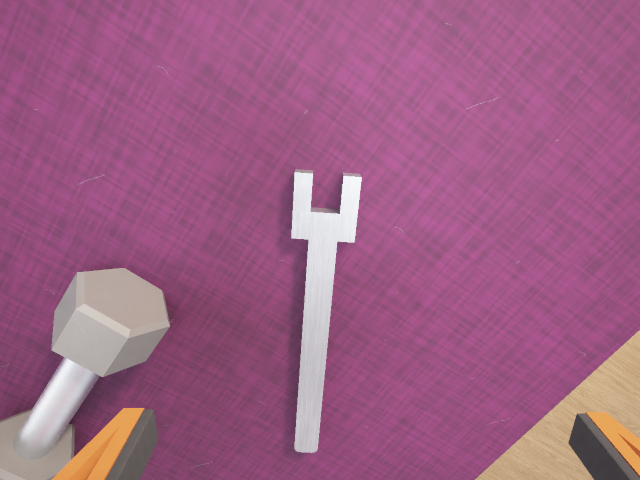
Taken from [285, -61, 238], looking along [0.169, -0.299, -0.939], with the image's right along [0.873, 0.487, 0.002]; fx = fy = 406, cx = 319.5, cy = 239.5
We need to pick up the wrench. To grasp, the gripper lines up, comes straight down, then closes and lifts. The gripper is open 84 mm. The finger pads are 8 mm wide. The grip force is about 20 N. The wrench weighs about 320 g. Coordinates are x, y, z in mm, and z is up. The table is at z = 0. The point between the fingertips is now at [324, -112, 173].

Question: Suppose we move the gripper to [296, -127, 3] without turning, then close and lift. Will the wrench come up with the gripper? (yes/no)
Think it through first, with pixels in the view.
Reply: Open fingertips: [211, 203] and [352, 205]
Their height above the table: 3 mm
Way in: a finger hits the wrench at [356, 202].
Answer: no
